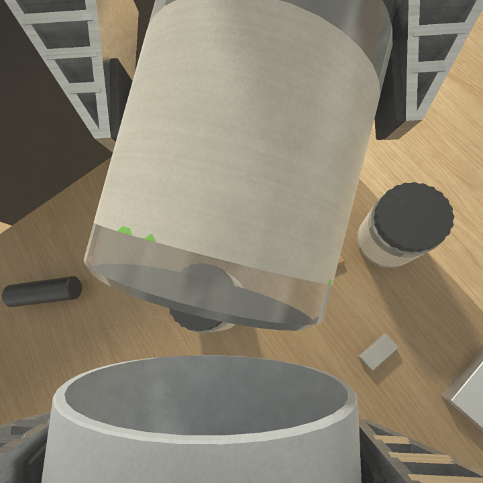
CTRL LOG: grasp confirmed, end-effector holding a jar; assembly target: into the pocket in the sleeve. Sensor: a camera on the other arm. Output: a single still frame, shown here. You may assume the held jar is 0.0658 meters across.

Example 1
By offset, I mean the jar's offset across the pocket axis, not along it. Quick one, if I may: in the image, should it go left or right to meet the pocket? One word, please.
right
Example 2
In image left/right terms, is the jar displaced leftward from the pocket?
Yes
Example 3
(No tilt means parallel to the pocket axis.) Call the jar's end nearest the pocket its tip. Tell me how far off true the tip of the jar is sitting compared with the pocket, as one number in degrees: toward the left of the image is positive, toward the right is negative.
12°
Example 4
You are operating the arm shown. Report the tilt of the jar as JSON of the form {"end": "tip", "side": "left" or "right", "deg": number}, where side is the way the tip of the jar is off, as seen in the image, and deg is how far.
{"end": "tip", "side": "left", "deg": 12}
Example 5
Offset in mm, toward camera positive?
2.6 mm
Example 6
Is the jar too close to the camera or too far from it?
Too close
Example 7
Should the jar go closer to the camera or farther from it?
Farther
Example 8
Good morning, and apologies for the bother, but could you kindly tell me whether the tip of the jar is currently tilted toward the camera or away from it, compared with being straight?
Away
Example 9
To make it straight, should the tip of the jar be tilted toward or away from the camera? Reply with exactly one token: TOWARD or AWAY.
TOWARD
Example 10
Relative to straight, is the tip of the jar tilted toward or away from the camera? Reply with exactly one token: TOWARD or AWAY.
AWAY
